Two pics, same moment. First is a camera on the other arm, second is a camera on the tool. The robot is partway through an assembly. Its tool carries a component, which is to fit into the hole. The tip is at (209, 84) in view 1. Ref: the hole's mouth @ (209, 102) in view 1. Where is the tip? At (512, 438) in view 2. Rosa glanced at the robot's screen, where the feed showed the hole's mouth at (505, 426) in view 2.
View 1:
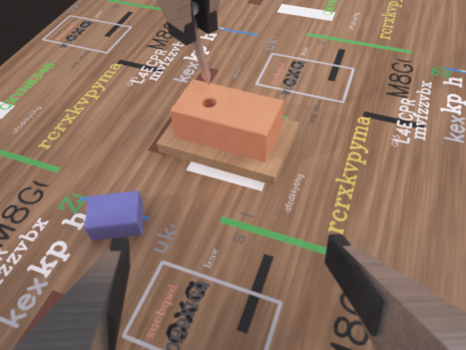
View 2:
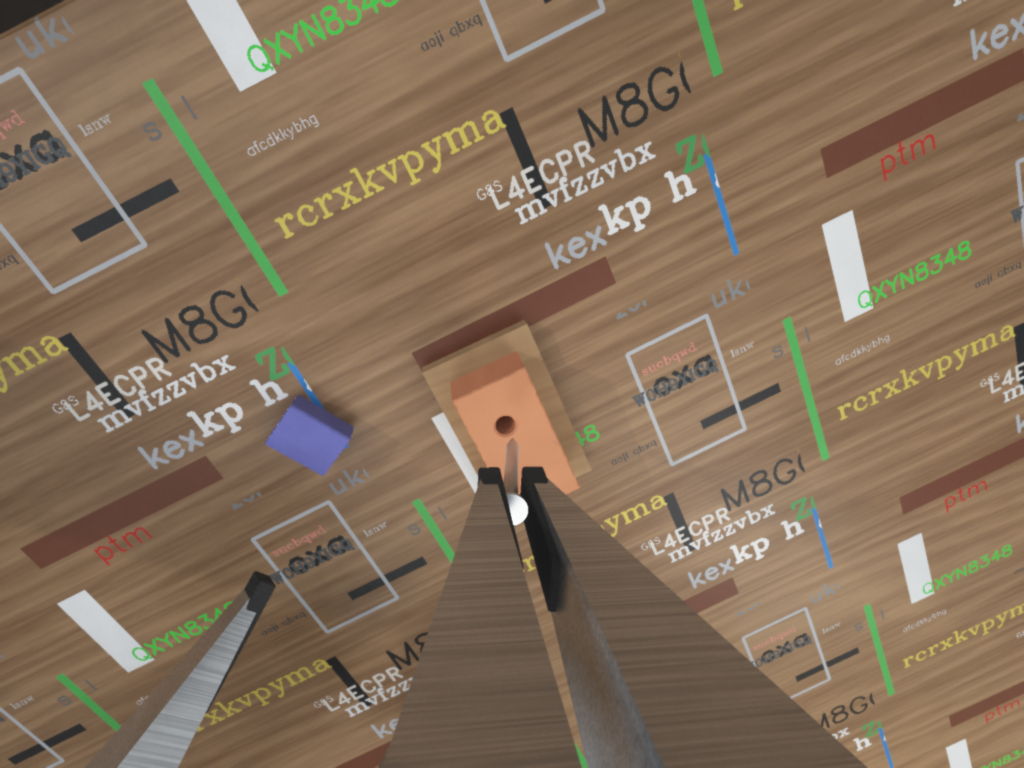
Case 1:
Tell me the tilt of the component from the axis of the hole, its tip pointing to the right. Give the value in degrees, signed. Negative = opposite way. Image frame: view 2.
8
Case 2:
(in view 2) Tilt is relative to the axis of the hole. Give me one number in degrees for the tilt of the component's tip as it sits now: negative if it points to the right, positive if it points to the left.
-8°
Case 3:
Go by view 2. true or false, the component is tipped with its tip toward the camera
false
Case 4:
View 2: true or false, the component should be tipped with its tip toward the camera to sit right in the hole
true
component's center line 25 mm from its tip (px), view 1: (197, 42)
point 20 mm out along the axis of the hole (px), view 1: (205, 68)
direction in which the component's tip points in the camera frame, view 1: [0.16, 0.54, 0.83]
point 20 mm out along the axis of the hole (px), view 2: (514, 453)
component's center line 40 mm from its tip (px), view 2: (509, 506)
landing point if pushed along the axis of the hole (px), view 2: (508, 425)
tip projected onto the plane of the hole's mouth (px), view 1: (210, 101)
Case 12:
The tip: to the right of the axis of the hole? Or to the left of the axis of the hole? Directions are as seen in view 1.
right
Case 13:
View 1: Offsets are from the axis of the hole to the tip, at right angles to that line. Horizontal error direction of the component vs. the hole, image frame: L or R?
R
